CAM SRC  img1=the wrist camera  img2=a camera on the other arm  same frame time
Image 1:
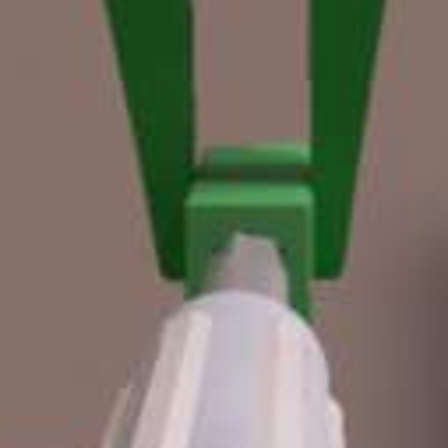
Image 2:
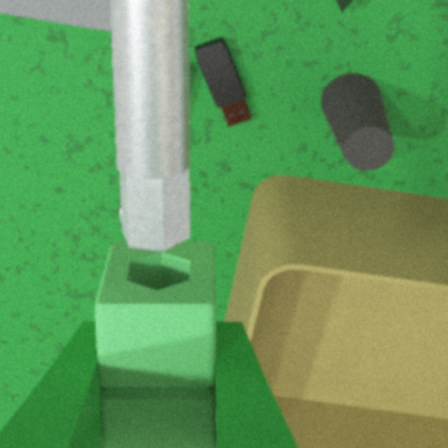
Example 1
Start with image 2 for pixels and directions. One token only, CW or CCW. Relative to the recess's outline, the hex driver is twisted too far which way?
CCW

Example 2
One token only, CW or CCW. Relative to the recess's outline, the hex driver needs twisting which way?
CW

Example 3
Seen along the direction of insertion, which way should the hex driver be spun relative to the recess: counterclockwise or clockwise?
It should be spun clockwise.

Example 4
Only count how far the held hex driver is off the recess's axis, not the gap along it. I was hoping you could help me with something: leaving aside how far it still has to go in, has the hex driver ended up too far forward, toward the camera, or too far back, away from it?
forward

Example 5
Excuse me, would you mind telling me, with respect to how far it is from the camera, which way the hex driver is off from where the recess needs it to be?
Too near the camera
